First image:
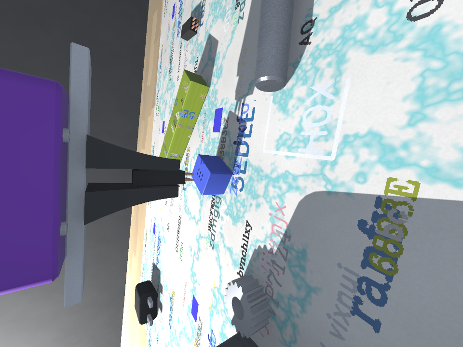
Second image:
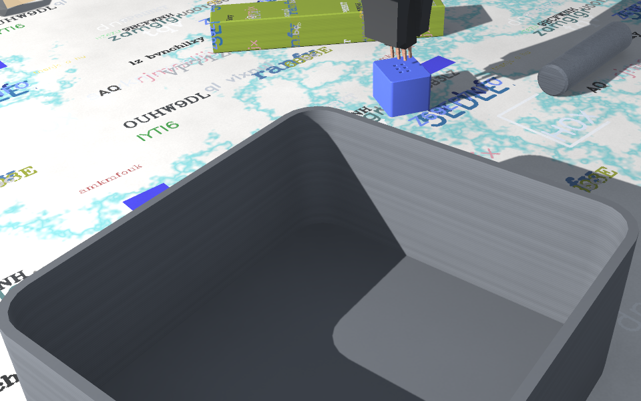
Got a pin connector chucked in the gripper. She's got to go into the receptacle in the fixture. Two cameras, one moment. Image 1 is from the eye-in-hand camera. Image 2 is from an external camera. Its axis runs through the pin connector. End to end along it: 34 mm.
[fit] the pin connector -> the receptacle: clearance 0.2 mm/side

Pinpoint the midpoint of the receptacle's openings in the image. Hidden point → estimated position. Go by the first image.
x=199, y=174
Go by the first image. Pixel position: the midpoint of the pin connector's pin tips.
x=191, y=176
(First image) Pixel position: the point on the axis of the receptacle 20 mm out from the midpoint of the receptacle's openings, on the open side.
x=169, y=173
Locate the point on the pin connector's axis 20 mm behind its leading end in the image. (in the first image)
x=158, y=176
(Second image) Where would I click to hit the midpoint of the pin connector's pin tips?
x=401, y=57
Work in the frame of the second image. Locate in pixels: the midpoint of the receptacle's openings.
x=401, y=67
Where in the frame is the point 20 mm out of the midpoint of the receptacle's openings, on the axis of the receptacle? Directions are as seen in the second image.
x=402, y=25
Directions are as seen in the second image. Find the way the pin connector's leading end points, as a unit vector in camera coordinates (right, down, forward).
[0.13, 0.83, 0.54]
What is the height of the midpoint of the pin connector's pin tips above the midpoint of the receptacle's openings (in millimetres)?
6.0
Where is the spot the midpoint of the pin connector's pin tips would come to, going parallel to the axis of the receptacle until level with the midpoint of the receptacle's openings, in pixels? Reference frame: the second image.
x=401, y=69
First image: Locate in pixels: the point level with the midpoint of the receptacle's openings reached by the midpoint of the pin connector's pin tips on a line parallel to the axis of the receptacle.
x=200, y=176
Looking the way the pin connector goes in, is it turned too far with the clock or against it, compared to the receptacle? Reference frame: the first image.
Against it
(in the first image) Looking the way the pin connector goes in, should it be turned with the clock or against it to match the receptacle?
With it
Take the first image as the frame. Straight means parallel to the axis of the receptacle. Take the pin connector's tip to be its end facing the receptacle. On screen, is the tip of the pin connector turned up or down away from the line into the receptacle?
up
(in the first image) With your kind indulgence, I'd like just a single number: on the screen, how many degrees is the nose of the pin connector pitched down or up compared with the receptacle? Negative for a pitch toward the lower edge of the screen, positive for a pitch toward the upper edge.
+2°
